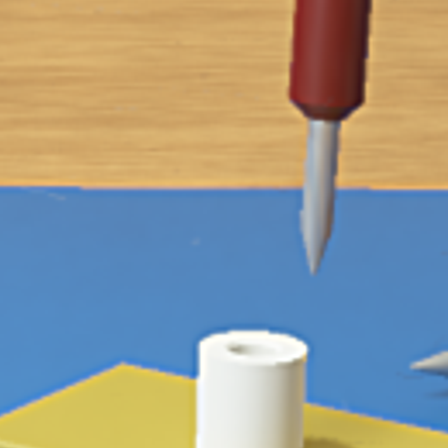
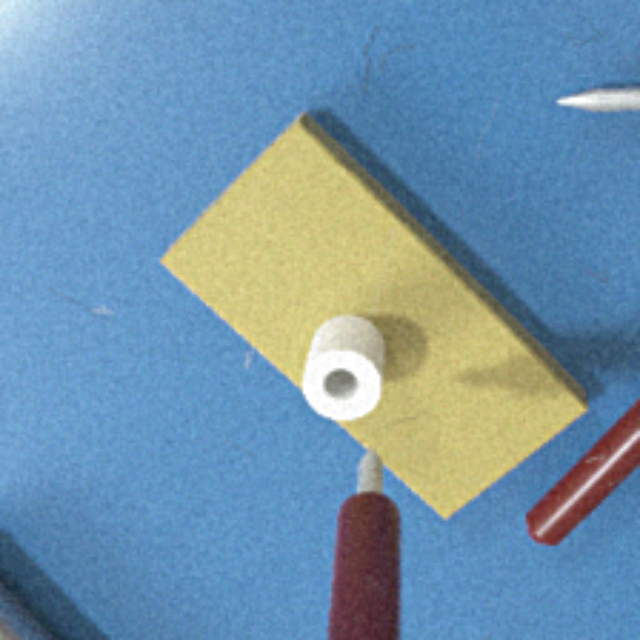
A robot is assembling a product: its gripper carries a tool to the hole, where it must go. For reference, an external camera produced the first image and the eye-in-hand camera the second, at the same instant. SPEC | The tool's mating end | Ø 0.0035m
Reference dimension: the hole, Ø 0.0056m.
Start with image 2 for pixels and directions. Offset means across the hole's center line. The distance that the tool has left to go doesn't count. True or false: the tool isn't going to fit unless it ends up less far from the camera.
True
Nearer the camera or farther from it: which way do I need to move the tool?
Nearer the camera.
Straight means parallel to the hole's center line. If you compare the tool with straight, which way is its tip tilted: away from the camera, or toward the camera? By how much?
Away from the camera, 2.8 degrees
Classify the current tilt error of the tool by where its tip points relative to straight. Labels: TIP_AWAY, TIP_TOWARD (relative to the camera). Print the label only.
TIP_AWAY
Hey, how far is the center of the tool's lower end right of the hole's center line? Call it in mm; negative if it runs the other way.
5.9
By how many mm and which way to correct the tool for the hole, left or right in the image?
5.9 mm left
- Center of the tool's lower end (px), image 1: (313, 274)
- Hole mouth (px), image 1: (253, 347)
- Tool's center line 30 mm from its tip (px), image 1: (333, 5)
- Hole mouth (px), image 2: (341, 385)
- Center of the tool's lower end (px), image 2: (371, 448)
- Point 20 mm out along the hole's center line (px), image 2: (329, 452)
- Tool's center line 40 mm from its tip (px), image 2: (365, 610)
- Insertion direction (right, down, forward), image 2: [0.11, -0.45, 0.89]
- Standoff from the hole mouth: 9.8 mm
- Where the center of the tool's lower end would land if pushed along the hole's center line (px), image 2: (375, 416)
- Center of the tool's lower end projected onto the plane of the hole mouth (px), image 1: (310, 359)
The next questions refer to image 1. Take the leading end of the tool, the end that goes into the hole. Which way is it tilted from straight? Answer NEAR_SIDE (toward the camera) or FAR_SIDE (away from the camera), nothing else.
NEAR_SIDE
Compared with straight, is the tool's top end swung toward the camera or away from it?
The top end is swung away from the camera.
